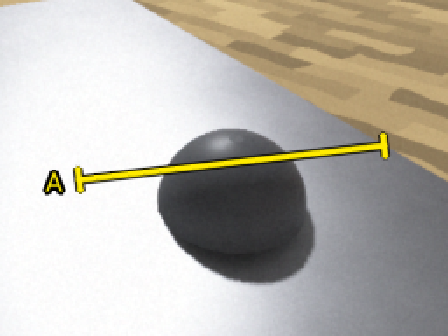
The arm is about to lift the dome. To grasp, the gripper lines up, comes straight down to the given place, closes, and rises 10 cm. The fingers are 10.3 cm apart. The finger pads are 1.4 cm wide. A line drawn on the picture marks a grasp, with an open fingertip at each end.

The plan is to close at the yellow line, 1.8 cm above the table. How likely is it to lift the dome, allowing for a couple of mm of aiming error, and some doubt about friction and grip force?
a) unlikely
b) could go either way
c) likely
a
